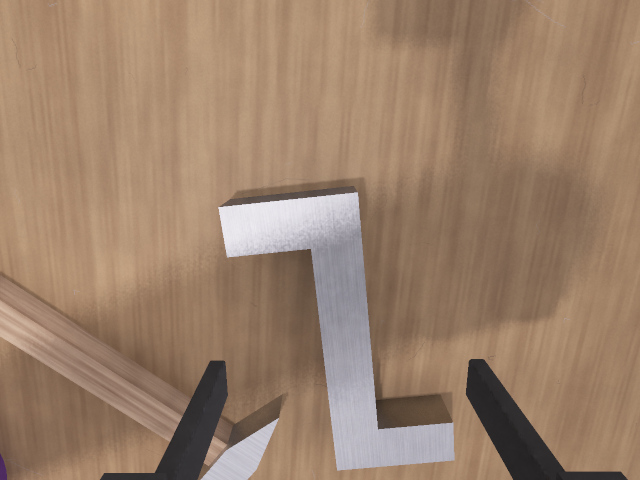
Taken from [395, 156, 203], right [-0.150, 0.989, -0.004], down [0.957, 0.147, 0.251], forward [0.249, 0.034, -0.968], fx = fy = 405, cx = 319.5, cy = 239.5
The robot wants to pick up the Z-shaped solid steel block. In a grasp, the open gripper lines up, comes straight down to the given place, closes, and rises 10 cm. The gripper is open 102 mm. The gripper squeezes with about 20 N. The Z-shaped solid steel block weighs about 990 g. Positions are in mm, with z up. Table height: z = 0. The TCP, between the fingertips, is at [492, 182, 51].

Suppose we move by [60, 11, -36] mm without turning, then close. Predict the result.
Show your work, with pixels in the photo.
Open fingertips: [250, 437] and [436, 437]
Their height above the table: 15 mm
Way in: a finger hits the Z-shaped solid steel block at [451, 435].
Answer: A finger hits the Z-shaped solid steel block on the way in.
